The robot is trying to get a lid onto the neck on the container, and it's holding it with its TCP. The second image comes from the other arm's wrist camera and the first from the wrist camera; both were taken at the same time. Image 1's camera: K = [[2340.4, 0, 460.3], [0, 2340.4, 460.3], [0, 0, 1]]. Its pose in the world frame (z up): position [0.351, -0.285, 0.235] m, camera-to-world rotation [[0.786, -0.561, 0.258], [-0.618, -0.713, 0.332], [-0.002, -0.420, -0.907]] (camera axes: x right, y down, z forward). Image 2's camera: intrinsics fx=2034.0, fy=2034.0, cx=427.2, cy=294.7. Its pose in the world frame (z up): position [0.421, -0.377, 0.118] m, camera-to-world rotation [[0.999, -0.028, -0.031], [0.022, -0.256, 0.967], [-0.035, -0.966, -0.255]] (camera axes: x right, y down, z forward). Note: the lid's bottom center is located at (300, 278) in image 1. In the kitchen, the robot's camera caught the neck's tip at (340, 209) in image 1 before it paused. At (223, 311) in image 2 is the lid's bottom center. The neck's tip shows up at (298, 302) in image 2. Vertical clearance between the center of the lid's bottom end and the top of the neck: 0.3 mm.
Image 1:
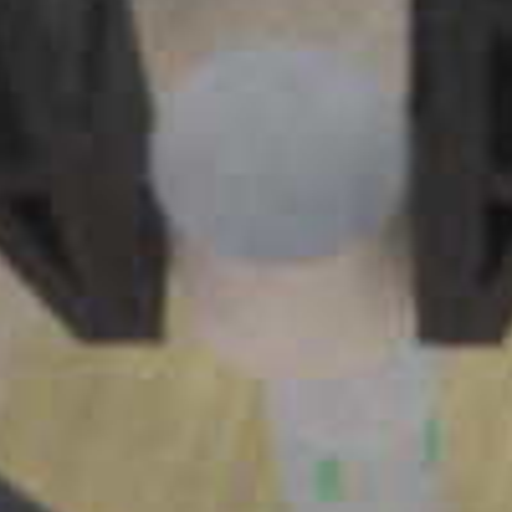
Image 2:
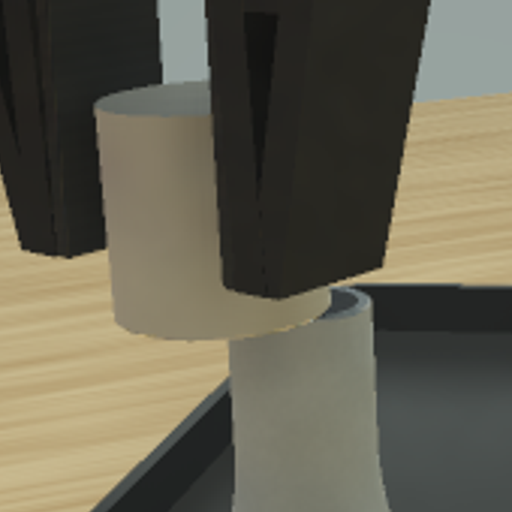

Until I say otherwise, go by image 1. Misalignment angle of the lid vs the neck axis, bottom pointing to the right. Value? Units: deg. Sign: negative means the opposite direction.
1
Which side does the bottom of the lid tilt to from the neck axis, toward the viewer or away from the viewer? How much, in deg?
Away, 1 degree
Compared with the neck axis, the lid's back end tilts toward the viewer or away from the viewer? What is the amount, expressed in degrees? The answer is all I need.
Toward, 1 degree
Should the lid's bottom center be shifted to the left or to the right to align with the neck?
Right
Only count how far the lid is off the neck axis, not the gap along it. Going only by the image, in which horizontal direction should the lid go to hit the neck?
Rightward
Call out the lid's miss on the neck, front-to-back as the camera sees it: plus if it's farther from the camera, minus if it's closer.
-6.1 mm
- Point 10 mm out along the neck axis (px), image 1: (333, 142)
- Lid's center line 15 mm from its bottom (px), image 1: (285, 180)
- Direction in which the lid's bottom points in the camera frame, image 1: [0.01, 0.41, 0.91]
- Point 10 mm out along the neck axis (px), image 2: (293, 193)
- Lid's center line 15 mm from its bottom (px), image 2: (210, 144)
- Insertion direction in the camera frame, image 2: [0.04, 0.97, 0.25]
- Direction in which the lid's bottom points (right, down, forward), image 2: [0.05, 0.97, 0.26]
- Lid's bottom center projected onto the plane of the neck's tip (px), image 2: (223, 314)
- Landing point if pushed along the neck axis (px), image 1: (301, 280)
